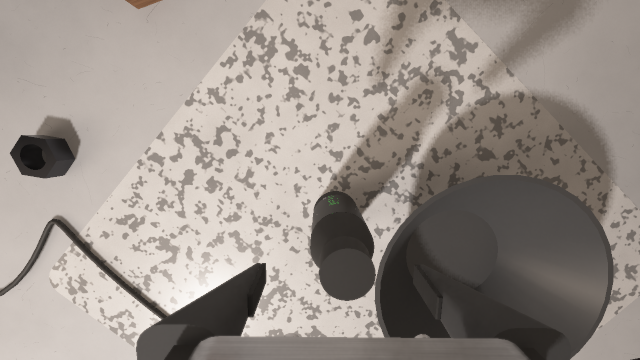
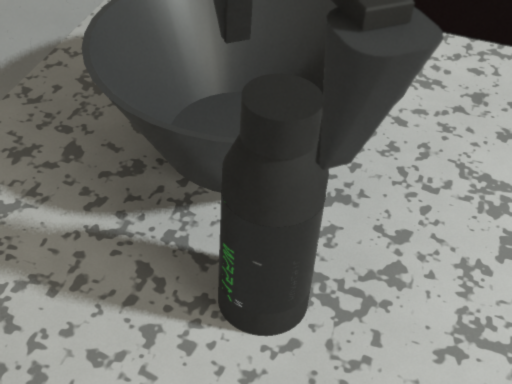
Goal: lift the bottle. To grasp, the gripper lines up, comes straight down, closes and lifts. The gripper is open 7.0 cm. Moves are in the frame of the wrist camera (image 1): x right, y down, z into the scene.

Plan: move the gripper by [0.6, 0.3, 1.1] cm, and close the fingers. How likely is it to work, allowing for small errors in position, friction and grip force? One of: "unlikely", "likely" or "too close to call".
likely

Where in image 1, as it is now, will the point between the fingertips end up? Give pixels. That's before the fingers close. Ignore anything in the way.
[349, 270]

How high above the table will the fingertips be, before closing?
10.1 cm

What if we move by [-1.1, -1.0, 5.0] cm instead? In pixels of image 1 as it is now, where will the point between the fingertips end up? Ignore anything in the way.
[317, 231]

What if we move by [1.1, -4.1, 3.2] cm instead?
[353, 184]
